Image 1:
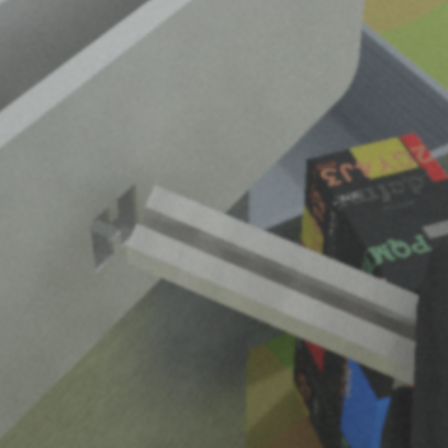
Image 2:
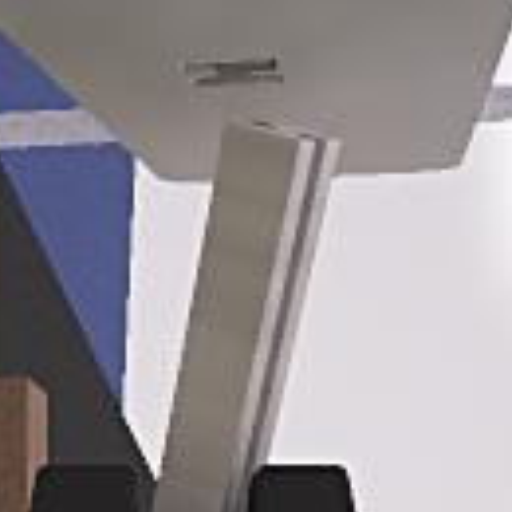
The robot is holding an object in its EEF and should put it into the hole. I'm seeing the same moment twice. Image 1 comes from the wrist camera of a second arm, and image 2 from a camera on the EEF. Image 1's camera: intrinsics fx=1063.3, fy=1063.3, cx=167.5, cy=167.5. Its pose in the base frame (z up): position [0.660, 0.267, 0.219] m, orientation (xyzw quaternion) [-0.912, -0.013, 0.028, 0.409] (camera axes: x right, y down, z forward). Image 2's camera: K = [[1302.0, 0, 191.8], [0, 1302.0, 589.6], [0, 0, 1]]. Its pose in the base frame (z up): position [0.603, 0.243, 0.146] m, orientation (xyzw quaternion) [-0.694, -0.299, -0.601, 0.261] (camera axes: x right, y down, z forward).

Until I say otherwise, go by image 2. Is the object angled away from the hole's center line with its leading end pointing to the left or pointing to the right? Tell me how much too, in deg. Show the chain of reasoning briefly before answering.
Leading end at x=283, y=130
30 mm back along its center line: x=215, y=461
If it were straight, that would be at x=289, y=490
The difference has a component of 74.4 px to the left
At about 11.1 px/mm, that's 74.4 / 11.1 = 6.7 mm
Its back end leans asin(6.7 / 30) = 13° that way, so its leading end points to the right
Final answer: right, 13 degrees
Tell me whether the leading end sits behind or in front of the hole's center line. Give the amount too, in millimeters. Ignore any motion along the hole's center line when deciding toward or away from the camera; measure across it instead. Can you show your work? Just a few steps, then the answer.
Image 2: leading end at x=283, y=130, hole at x=231, y=74
Image 1: leading end at x=141, y=224, hole at x=115, y=228
Let g be the gap along the axis, d the offset away from image 2's camera, and s the offset to the right in image 2
s ≈ 4.3 mm
In image 2 it looks 4.5 mm out along the axis: 0.98 g + 0.22 d = 4.5
In image 1 it looks -1.6 mm across the axis (down is positive): -0.75 d - 0.66 s = -1.6
Solving: g = 5.0 mm, d = -1.7 mm
Final answer: in front, 1.7 mm
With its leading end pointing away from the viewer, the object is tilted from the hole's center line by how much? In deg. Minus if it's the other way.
-18
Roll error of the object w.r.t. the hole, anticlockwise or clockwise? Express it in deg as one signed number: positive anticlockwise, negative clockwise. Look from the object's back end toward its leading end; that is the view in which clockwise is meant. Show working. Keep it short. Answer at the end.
Across its leading end, its midline runs from x=247, y=119 to x=321, y=140
Matched to the hole, that would run from x=241, y=120 to x=326, y=139
So it's rolled about 23° anticlockwise
Final answer: 23
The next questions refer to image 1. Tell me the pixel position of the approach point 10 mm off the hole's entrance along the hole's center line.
x=186, y=265
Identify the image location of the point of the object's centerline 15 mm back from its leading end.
x=270, y=279
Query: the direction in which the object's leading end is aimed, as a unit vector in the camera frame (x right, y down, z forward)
[-0.92, -0.38, 0.11]
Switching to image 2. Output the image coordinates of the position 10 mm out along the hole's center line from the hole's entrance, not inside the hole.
x=234, y=197
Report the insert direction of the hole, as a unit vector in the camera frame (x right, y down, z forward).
[-0.03, -0.99, -0.15]
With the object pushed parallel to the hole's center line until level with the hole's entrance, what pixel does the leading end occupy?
x=283, y=67
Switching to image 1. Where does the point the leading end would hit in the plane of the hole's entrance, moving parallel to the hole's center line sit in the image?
x=105, y=206
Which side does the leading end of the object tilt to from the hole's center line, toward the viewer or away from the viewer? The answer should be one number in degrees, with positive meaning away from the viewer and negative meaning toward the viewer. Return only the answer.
-22
